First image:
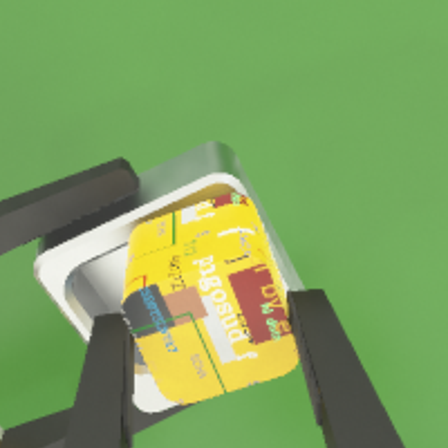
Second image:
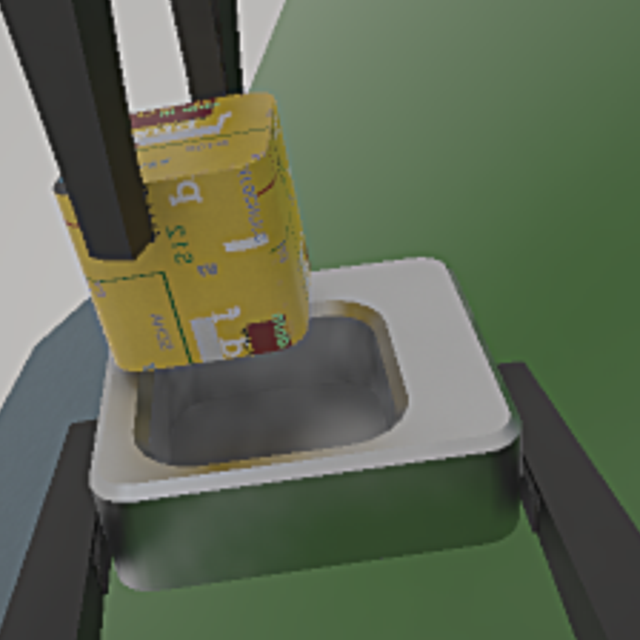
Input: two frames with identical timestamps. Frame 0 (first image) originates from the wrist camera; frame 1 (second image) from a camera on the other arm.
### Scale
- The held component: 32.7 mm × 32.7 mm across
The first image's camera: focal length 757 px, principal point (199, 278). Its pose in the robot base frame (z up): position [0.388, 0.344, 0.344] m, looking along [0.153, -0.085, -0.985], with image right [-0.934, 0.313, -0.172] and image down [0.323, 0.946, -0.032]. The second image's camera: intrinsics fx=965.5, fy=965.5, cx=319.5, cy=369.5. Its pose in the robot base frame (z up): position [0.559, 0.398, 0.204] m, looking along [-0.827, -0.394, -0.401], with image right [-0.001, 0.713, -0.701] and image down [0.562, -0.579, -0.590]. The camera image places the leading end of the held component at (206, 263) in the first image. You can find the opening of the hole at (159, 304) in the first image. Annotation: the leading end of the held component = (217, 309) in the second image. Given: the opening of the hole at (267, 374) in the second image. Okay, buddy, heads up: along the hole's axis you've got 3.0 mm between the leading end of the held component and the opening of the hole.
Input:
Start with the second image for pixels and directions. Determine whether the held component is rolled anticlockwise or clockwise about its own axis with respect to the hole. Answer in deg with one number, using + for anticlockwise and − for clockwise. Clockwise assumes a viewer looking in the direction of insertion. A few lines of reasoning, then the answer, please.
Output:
Across its leading end, its midline runs from (127, 323) to (309, 296)
Matched to the hole, that would run from (125, 328) to (308, 290)
So it's rolled about 6° clockwise
=> -6
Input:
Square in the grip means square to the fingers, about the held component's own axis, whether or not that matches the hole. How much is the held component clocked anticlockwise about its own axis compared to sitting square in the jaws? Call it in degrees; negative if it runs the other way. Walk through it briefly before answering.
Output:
Across its leading end, its midline runs from (127, 323) to (309, 296)
Square in the fingers, that would run from (133, 311) to (305, 308)
So it's rolled about 14° anticlockwise
=> 14
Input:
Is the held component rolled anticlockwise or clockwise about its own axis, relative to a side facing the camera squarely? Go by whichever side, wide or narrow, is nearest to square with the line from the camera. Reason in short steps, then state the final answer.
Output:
Across its leading end, its midline runs from (127, 323) to (309, 296)
Square to the camera, that would run from (125, 334) to (307, 285)
So it's rolled about 14° clockwise
=> Clockwise
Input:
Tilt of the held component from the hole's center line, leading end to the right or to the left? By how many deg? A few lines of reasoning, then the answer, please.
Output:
Leading end at (217, 309)
30 mm back along its center line: (171, 148)
If it were straight, that would be at (186, 146)
The difference has a component of 15.5 px to the left
At about 6.4 px/mm, that's 15.5 / 6.4 = 2.4 mm
Its back end leans asin(2.4 / 30) = 5° that way, so its leading end points to the right
=> Right, 5 degrees
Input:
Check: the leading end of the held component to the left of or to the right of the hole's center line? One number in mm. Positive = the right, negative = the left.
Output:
-6.5
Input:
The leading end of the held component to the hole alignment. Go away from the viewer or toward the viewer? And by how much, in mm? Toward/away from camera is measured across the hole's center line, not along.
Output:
Toward, 18.0 mm
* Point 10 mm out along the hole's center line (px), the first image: (159, 327)
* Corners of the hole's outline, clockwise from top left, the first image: (58, 281), (191, 220), (253, 326), (131, 377)
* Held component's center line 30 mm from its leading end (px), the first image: (212, 330)
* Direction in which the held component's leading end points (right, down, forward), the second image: [0.18, 0.81, 0.56]
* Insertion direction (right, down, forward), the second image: [0.10, 0.82, 0.56]
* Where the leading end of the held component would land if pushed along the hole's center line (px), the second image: (219, 324)
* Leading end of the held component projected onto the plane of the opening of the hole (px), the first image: (206, 256)
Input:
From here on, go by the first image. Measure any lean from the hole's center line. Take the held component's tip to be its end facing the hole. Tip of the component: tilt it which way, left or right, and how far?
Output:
2° to the left
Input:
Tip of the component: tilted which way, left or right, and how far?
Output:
2° to the right
